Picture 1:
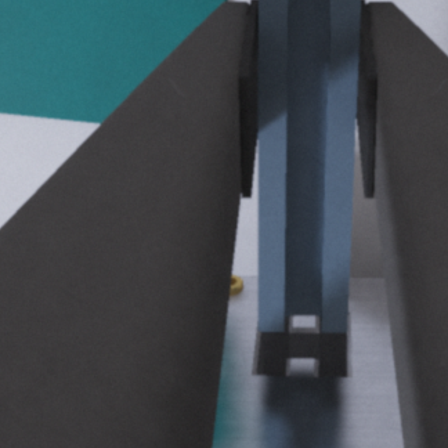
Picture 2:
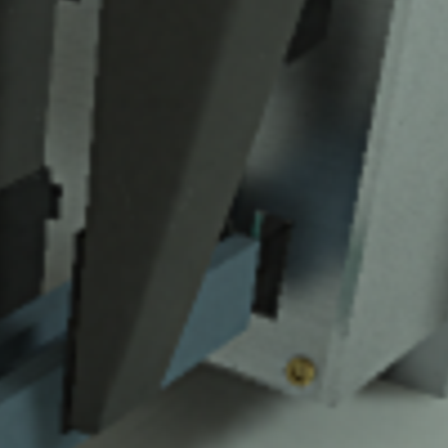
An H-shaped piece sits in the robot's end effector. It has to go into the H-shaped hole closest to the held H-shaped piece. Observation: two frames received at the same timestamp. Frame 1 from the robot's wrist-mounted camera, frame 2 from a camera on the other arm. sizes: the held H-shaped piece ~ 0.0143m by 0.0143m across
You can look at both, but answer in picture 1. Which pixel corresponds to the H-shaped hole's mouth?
[303, 342]

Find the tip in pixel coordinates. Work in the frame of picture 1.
[302, 304]

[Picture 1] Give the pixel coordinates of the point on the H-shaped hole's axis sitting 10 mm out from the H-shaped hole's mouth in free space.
[303, 294]

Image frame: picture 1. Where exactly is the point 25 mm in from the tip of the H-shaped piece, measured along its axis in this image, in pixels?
[305, 172]

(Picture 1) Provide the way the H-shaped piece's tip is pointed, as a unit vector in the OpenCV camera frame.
[-0.02, 0.93, 0.36]

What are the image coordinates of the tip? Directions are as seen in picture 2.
[212, 272]

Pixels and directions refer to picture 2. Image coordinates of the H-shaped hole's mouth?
[237, 257]

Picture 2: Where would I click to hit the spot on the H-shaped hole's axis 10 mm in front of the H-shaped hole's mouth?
[205, 277]

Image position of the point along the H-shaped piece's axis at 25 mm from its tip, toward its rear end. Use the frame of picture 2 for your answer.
[124, 328]

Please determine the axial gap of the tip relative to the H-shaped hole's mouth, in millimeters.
8.0

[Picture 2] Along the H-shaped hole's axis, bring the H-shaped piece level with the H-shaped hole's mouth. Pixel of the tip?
[237, 257]

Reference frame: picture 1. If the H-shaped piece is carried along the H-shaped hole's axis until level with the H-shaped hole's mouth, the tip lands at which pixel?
[302, 343]

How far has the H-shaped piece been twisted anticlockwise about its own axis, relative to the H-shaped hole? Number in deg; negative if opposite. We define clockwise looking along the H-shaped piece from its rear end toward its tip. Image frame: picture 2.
1

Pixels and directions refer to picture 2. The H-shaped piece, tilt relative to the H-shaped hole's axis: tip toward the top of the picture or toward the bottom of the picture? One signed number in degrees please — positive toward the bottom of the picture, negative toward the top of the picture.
0

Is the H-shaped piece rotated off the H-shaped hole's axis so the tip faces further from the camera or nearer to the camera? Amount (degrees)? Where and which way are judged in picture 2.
2° nearer

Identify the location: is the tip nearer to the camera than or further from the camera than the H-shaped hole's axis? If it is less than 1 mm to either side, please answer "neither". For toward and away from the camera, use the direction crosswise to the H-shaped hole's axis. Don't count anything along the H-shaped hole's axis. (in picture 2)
neither

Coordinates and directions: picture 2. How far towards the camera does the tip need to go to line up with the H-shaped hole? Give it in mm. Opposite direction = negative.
-0.1
